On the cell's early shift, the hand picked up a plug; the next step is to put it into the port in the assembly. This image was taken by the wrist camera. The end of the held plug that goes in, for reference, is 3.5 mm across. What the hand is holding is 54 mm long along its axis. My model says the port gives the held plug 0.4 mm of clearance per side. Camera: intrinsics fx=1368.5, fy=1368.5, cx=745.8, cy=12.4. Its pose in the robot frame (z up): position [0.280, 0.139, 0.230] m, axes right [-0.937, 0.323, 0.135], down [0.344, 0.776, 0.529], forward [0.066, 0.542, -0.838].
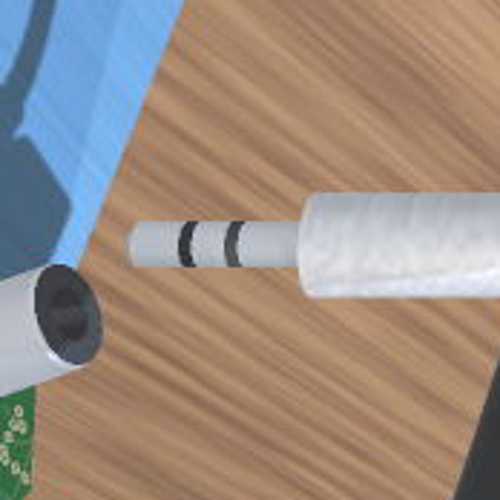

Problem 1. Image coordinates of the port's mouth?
[69, 314]

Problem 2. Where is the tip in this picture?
[132, 244]

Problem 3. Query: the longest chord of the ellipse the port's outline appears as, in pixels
56 px

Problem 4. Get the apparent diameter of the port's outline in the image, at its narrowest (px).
34 px

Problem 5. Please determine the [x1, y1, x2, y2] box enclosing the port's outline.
[50, 287, 87, 341]

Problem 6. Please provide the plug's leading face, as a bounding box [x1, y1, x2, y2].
[125, 228, 139, 260]

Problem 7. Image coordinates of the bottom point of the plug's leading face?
[132, 260]

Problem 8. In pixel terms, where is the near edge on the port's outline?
[53, 320]

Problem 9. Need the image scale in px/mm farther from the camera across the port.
8.1

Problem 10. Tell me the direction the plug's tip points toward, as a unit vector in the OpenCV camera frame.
[-1.00, 0.00, 0.00]

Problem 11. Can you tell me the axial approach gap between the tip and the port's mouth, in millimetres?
4.6 mm

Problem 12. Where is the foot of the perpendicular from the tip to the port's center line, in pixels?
[124, 293]

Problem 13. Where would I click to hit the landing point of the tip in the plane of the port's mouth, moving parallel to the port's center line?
[79, 264]

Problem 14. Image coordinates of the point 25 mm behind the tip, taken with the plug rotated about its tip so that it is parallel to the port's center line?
[431, 134]

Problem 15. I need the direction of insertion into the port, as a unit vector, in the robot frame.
[1.00, 0.00, 0.00]

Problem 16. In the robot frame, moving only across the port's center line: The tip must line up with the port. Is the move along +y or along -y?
+y

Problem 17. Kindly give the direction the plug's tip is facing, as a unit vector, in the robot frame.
[0.94, -0.32, -0.14]

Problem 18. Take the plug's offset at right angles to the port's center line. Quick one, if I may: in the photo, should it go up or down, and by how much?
Down, 3.3 mm

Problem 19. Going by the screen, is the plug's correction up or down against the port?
The correction is down on the screen.

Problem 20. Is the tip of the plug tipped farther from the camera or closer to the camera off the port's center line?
Closer

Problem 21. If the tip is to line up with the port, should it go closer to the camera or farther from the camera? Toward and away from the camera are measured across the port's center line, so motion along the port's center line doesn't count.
Closer

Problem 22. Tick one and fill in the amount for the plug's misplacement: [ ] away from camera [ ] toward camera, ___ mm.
Away from camera, 3.3 mm
